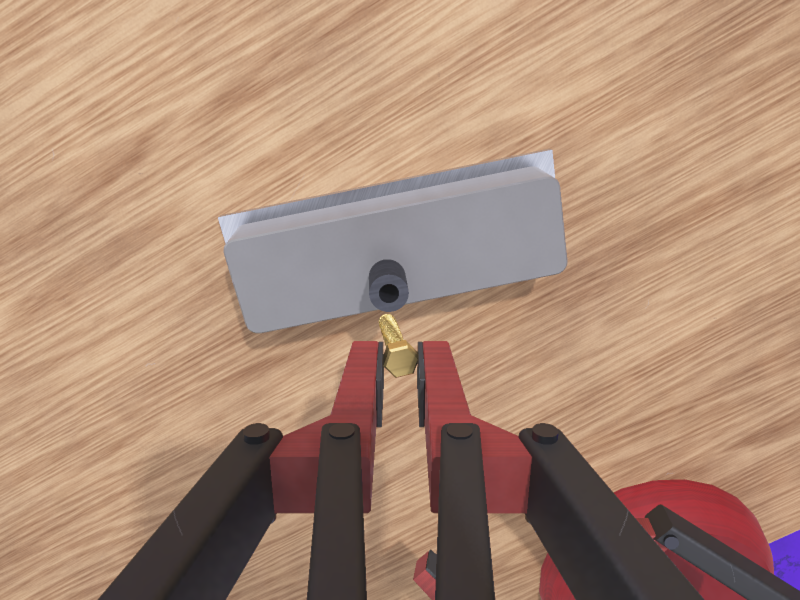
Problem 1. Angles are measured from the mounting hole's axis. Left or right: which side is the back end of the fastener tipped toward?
Right
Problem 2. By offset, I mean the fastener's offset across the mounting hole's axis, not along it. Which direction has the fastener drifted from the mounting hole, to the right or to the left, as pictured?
It has drifted to the left.
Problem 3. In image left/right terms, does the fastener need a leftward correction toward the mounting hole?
No
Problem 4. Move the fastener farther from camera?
Yes
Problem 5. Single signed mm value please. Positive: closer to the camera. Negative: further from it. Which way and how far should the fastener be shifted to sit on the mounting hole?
-2.0
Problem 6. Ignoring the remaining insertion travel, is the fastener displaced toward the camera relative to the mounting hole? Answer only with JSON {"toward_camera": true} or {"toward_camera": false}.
{"toward_camera": true}
